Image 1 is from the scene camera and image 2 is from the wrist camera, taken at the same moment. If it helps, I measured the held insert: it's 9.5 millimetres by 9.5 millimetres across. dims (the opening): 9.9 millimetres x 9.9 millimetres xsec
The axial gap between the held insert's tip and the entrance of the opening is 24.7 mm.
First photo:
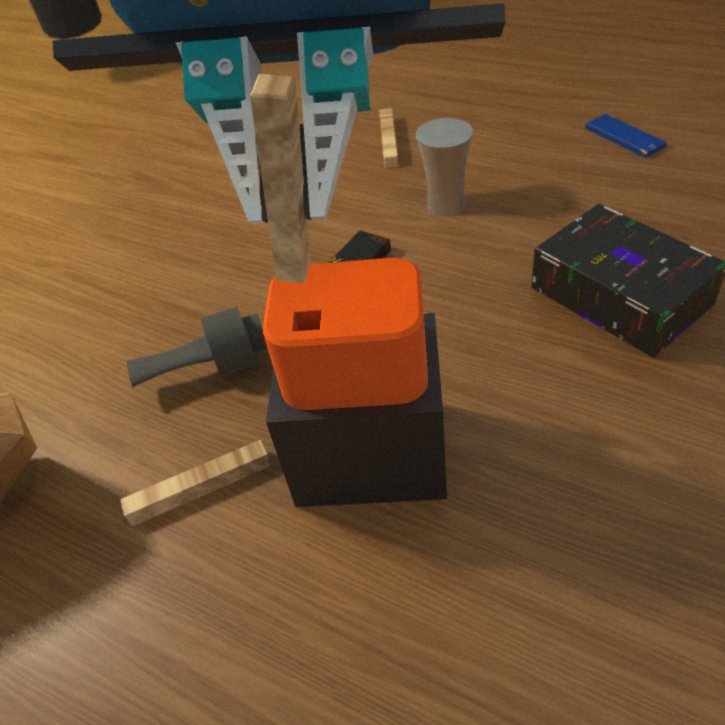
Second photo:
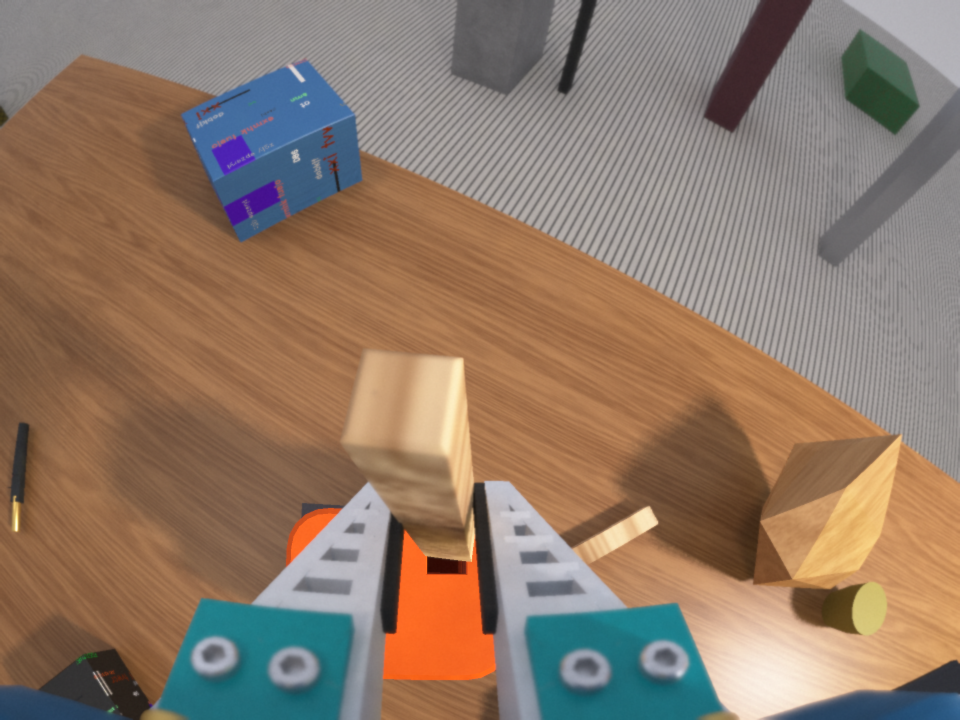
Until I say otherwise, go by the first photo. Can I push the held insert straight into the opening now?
Not yet. Swing the held insert's back end 5° to the left and 8° away from the viewer, pivoting on its tip. Roll it 7° anticlockwise, as seen from its back end. Move the held insert 0.7 mm to the right and 3.0 mm away from the viewer. Then slide it straight in.
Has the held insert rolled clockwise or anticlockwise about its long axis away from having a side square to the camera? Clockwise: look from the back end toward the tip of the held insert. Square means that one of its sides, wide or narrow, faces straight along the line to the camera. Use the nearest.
Clockwise
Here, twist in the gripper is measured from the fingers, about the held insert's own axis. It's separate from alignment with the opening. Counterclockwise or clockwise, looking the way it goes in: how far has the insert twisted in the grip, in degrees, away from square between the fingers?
clockwise, 8 degrees
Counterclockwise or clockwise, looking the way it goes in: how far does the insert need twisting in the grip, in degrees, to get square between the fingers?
counterclockwise, 8 degrees
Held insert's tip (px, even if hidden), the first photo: (293, 272)
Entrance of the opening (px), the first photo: (307, 320)
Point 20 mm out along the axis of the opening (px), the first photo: (297, 277)
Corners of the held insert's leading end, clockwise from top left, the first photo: (283, 262), (308, 264), (303, 283), (278, 280)
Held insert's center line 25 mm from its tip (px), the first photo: (287, 215)
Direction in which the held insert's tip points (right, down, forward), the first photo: [-0.01, 0.58, 0.81]
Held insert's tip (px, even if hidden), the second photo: (451, 537)
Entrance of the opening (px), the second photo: (446, 554)
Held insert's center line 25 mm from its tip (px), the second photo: (441, 510)
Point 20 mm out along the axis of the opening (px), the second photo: (450, 552)
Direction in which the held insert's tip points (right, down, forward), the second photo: [0.01, 0.49, 0.87]
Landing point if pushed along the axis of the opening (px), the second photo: (446, 542)
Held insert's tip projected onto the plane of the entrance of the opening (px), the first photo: (306, 326)
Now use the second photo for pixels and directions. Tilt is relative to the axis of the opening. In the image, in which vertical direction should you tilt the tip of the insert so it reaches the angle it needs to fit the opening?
Up
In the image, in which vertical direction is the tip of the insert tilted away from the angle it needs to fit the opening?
Down
